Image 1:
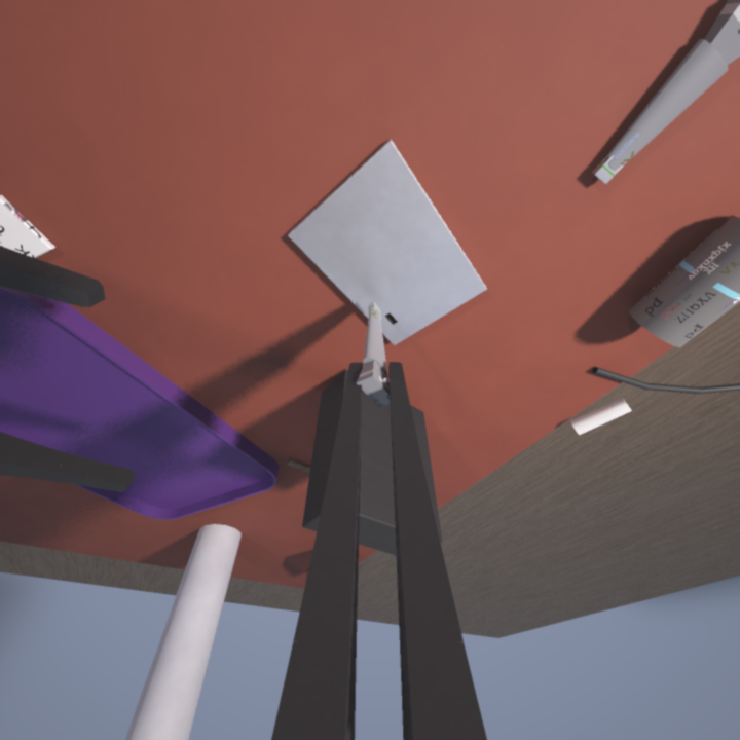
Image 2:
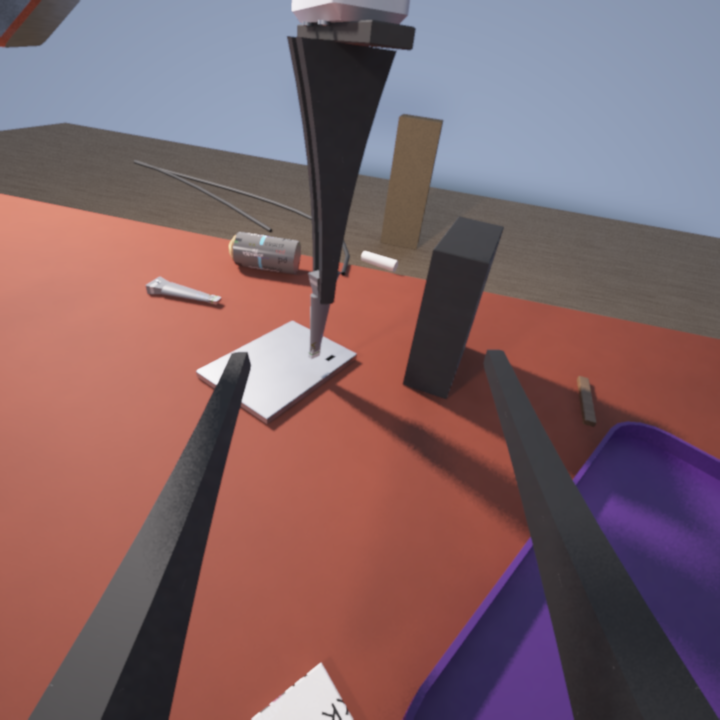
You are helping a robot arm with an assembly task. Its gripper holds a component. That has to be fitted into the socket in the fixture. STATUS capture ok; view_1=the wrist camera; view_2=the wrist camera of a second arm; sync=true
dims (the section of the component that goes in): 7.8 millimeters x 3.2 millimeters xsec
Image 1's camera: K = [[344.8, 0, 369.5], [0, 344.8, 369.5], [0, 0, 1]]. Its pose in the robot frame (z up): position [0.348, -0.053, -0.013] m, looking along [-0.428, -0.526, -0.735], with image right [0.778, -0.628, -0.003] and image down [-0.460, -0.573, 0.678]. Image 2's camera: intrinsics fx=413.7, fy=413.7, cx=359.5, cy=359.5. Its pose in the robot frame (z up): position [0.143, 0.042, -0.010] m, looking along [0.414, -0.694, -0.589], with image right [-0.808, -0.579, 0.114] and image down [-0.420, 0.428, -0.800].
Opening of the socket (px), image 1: [391, 318]
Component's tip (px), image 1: [374, 307]
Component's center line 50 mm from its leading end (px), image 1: [375, 373]
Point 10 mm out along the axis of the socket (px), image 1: [391, 328]
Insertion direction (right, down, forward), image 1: [0.00, -0.68, 0.73]
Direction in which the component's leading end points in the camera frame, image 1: [0.00, -0.72, 0.70]
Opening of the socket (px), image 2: [330, 357]
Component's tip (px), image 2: [314, 356]
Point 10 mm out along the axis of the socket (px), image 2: [331, 346]
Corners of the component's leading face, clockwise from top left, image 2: [308, 357], [316, 353], [319, 355], [311, 359]
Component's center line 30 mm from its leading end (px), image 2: [318, 318]
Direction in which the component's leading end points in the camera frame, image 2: [-0.17, 0.80, 0.57]
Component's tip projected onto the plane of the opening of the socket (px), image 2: [313, 367]
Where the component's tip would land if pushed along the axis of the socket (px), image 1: [374, 298]

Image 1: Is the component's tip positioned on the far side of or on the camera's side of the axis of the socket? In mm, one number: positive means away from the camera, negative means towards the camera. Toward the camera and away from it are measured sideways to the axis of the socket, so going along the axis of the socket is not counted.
-14.7

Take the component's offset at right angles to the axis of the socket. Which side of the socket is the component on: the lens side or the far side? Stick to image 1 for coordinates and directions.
the lens side

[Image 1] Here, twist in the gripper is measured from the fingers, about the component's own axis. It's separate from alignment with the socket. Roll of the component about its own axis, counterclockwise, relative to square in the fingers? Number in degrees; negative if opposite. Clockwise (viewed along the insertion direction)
+30.1

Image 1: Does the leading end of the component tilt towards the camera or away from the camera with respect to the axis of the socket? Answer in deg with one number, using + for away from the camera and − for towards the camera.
-3.2
